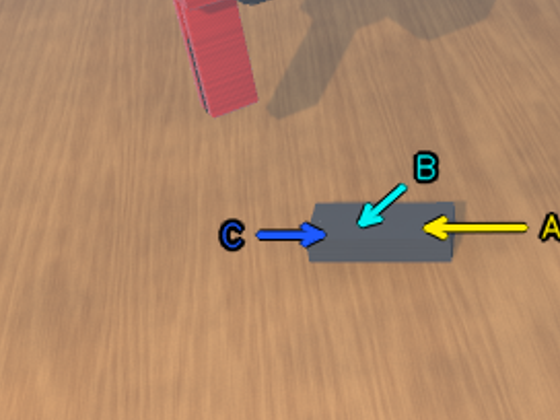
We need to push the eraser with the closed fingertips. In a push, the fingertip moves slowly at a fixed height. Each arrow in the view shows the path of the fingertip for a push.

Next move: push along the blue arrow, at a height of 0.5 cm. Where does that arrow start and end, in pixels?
From (260, 235) to (320, 234)

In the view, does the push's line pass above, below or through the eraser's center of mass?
Through it

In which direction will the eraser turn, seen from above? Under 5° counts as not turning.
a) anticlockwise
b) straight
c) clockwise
b
